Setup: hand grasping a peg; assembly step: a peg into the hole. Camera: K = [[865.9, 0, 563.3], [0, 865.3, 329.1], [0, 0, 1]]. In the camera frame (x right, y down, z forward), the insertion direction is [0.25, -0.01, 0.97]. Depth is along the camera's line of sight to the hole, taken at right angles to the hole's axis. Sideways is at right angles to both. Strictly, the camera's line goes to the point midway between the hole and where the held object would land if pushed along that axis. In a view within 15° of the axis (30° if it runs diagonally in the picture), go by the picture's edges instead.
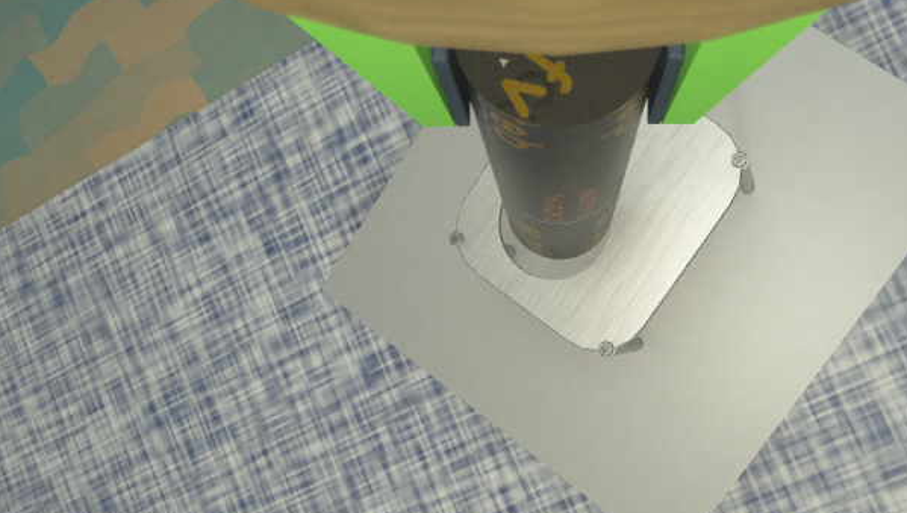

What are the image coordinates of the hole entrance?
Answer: (553, 221)
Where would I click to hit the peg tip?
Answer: (559, 206)
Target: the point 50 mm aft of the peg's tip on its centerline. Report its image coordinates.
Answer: (559, 161)
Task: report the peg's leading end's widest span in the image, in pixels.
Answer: 107 px
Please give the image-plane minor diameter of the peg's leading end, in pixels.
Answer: 105 px
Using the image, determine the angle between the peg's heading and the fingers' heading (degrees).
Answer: 0°
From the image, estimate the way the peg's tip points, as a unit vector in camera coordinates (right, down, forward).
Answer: [0.00, 0.07, 1.00]
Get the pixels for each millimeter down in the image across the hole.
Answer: 3.2
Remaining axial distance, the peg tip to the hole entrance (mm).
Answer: 12.7 mm
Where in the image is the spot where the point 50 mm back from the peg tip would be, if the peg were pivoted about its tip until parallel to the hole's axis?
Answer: (506, 179)
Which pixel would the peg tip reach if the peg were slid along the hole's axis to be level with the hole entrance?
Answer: (570, 211)
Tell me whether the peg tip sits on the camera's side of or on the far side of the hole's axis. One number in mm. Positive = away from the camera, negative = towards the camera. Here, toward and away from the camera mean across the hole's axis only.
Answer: -3.5
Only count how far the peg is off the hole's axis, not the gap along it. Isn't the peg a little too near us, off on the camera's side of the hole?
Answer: Yes
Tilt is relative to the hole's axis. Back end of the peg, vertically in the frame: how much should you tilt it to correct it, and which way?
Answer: 11°, down
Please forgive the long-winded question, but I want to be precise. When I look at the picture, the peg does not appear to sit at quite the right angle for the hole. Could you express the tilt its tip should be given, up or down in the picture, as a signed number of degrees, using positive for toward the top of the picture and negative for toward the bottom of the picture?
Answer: +11°
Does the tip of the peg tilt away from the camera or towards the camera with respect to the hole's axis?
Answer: Away
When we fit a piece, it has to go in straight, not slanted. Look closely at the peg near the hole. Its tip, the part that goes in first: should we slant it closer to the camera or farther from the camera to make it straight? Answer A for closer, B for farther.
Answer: A
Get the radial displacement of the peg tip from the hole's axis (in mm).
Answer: 6.1 mm
